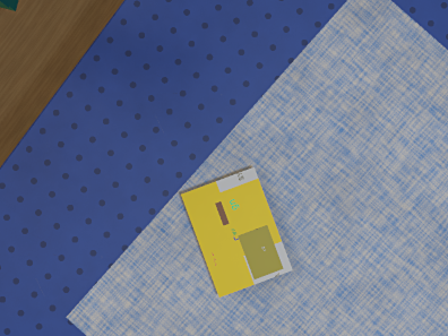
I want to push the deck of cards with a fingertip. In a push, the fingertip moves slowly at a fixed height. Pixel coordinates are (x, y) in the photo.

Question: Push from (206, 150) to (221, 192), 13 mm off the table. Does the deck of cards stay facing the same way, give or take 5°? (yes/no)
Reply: yes
